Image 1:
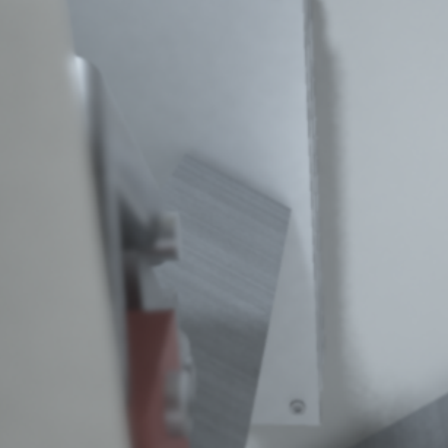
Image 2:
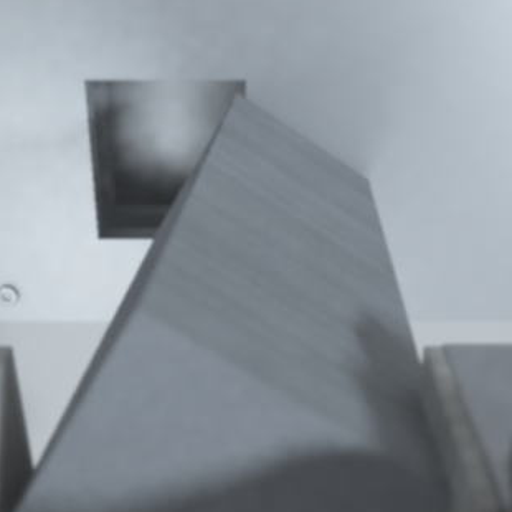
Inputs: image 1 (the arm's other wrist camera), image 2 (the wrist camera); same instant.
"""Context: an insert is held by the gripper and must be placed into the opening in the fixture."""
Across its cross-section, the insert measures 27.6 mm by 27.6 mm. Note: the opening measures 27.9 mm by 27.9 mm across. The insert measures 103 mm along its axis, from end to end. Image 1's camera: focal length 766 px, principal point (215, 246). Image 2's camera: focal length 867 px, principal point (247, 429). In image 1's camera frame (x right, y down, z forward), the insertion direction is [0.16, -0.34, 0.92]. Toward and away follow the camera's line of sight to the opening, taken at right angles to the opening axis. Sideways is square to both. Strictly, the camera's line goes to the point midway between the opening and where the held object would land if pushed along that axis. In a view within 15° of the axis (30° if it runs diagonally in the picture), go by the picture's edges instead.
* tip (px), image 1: (212, 229)
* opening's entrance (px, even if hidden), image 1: (192, 292)
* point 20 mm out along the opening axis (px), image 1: (174, 327)
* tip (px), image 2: (262, 203)
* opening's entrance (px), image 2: (168, 163)
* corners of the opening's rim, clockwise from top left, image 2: (84, 80), (246, 80), (246, 239), (97, 239)
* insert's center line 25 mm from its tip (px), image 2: (255, 244)
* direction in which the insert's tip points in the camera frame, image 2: [0.06, -0.48, 0.87]
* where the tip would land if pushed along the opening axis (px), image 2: (262, 201)
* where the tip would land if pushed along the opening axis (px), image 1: (213, 227)
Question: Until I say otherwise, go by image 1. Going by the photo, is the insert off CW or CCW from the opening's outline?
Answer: It's off 32° CW.
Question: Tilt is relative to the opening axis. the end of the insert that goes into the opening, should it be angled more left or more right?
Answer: right
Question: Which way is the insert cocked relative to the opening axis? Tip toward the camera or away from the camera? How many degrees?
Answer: toward, 3 degrees
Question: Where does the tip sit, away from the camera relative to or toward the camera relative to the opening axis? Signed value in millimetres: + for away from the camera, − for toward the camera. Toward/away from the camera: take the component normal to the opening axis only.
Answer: -18
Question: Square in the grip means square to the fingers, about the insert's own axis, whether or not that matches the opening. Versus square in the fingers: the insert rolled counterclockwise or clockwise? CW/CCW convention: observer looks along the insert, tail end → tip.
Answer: clockwise
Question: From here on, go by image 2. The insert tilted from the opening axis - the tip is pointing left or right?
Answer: right
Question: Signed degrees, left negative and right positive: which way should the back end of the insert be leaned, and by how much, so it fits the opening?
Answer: +3°
